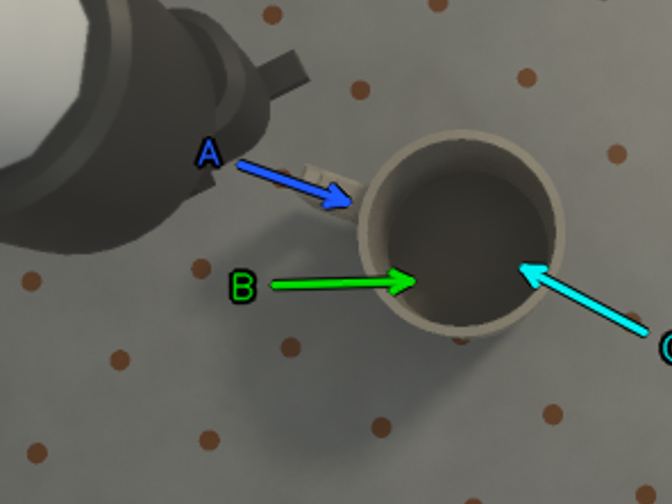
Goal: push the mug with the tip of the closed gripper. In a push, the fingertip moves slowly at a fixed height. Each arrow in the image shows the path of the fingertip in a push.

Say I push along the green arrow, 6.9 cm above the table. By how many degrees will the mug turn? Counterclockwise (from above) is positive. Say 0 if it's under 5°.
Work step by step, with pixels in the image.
The push goes from (274, 285) to (410, 281).
In the image, it goes mostly right.
The center of mass is at (451, 238). Projected to the push's height, it's at (447, 231).
The push's line passes below the center of mass.
Pushing right, below the center of mass, turns it counterclockwise.
Answer: 17
